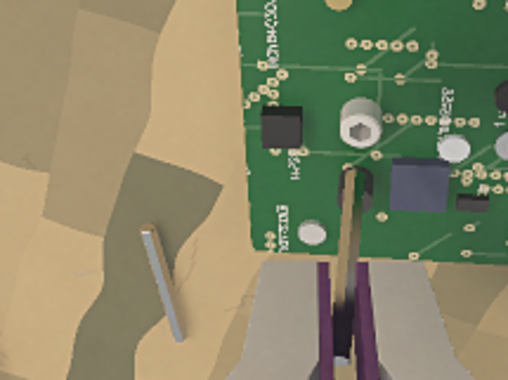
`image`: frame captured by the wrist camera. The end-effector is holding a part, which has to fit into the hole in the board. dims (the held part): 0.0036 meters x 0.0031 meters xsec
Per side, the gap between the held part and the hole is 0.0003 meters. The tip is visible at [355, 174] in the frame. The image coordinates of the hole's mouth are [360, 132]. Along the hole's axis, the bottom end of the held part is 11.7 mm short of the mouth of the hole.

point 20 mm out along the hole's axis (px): [354, 210]
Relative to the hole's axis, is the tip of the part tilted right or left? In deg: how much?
0°
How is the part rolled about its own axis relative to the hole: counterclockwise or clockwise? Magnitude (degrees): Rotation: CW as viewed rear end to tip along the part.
Can't tell exactly from this view: probably between 25° clockwise and 9° counterclockwise. I'd look again from closer, or from another side.
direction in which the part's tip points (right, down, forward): [0.10, -0.78, 0.62]
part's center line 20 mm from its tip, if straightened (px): [348, 261]
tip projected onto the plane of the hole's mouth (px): [358, 130]
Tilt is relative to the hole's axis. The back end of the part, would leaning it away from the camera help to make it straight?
No
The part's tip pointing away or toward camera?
toward
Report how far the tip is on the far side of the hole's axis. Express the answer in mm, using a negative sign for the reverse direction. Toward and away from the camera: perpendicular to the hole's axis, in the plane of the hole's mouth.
-0.4
